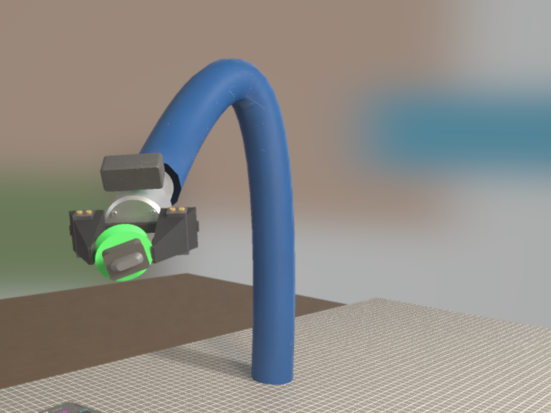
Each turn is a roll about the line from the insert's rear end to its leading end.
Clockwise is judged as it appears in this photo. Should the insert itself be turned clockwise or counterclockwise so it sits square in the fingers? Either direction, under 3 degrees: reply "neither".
clockwise
